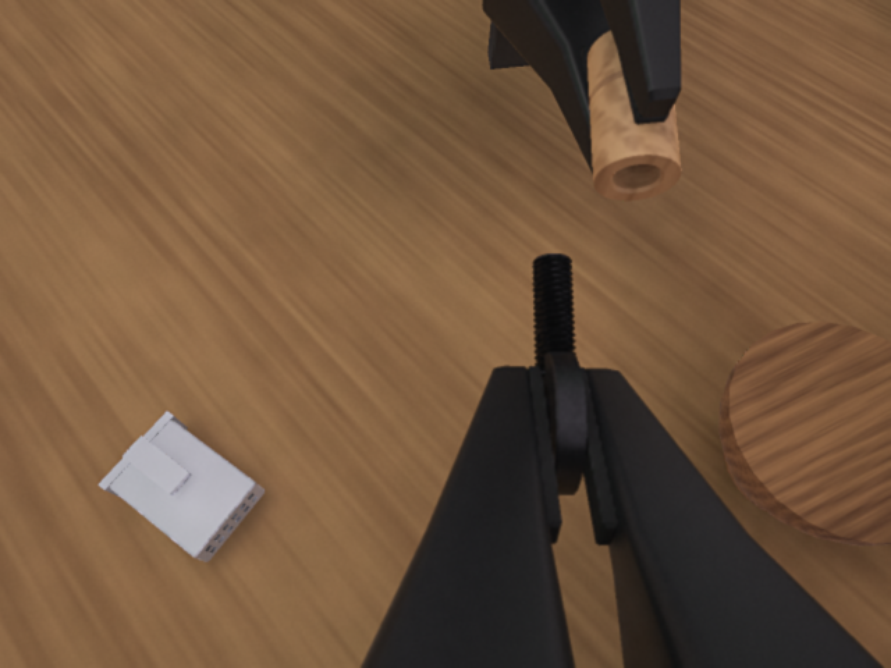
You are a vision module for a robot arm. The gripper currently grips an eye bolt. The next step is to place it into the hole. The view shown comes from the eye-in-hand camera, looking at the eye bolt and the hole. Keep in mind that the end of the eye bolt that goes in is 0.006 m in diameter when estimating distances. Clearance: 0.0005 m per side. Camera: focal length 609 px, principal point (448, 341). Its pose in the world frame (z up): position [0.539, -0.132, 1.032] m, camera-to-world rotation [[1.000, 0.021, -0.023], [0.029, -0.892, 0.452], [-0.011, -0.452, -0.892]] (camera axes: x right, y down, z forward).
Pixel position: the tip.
(551, 260)
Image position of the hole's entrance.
(636, 179)
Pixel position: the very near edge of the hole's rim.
(637, 166)
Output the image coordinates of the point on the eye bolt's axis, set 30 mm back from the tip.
(558, 463)
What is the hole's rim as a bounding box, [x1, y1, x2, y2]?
[612, 166, 661, 191]
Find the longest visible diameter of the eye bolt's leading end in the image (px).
39 px
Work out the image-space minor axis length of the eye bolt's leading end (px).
16 px
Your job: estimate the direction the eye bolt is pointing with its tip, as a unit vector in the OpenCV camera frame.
[0.02, -0.95, 0.30]
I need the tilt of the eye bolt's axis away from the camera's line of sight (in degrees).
65°
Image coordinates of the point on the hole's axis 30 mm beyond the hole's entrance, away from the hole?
(650, 374)
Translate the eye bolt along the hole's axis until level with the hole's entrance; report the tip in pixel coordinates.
(550, 190)
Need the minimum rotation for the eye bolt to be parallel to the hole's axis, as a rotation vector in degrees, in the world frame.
[1, 0, 0]
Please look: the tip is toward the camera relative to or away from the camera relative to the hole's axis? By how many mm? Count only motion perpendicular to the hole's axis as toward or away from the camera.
Away, 0.6 mm
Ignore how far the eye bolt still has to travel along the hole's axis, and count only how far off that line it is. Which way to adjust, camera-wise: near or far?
Near.
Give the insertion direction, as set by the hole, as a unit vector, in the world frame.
[0.00, 0.99, 0.17]
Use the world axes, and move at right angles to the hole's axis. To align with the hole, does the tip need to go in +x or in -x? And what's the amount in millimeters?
+x, 12.4 mm
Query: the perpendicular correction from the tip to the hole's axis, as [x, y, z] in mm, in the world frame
[12.4, -0.6, 3.5]
